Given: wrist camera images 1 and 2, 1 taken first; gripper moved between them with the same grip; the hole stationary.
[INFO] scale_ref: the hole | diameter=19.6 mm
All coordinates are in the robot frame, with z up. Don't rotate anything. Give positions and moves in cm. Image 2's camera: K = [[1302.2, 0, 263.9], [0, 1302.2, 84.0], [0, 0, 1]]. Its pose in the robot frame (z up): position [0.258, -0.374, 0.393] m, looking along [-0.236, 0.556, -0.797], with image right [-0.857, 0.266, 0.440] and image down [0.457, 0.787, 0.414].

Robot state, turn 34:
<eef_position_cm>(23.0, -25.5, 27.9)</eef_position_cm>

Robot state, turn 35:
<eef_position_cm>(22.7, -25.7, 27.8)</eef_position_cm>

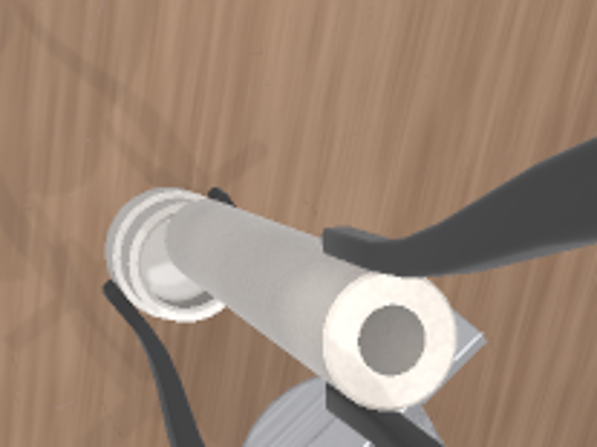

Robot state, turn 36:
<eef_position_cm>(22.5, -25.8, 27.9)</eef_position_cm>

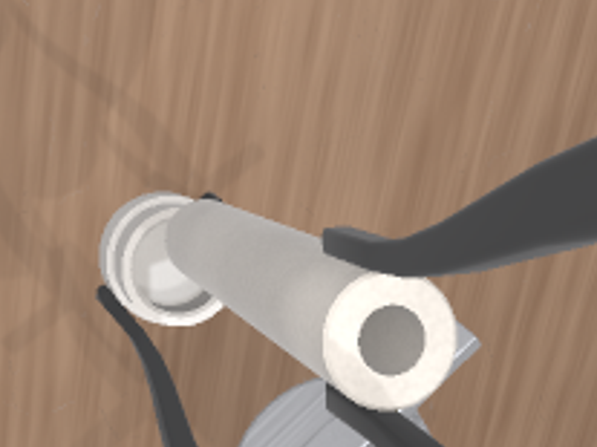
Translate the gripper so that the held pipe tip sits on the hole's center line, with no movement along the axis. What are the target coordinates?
(23.0, -25.3, 28.2)
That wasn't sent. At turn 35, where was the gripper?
(22.7, -25.7, 27.8)
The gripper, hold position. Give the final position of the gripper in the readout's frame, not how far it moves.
(22.5, -25.8, 27.9)
